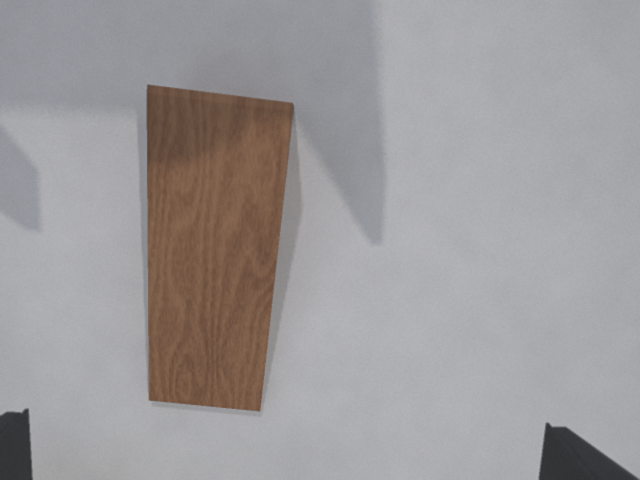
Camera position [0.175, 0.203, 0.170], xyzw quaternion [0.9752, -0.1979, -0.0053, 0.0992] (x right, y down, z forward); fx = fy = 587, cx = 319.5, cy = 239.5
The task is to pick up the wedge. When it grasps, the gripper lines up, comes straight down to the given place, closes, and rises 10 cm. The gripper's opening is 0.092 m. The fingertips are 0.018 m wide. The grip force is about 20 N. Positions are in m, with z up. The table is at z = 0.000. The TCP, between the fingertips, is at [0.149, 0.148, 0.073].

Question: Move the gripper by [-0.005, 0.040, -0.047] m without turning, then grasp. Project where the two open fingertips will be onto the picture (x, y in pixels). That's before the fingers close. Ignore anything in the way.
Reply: [22, 218] and [396, 232]

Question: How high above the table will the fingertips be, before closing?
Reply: 0.026 m

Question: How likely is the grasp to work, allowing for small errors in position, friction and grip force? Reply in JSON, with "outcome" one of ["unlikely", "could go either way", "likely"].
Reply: {"outcome": "unlikely"}
